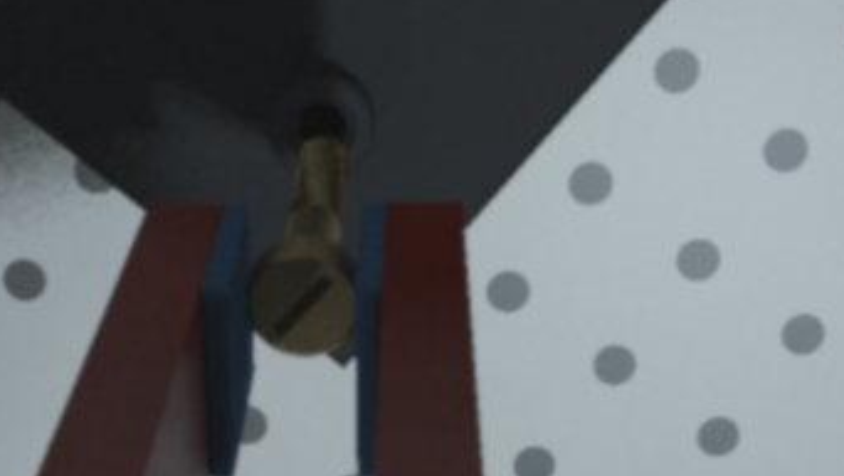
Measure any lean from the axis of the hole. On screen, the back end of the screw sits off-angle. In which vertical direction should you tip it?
Up
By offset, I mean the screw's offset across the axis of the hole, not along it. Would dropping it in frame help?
No
